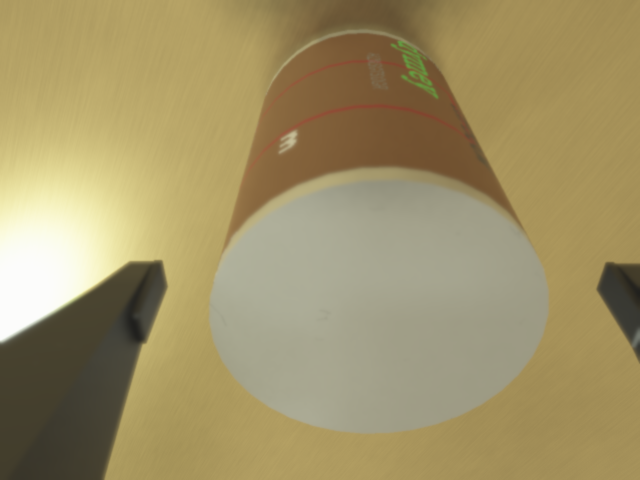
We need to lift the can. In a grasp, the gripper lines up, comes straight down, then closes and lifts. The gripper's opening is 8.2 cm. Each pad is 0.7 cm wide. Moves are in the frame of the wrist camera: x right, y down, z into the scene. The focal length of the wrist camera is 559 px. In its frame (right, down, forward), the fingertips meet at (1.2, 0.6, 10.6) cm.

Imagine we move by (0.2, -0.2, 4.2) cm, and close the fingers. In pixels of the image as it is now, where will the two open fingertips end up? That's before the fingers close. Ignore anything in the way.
(217, 254) and (527, 256)

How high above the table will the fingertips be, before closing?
8.1 cm

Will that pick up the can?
Yes.

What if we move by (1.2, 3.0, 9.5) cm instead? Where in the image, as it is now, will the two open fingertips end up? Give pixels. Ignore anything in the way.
(273, 339) and (501, 341)

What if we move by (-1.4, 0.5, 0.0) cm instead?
(94, 298) and (528, 301)

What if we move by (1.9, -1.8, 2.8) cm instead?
(278, 192) and (621, 193)

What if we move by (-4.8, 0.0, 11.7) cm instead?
(125, 255) and (330, 256)
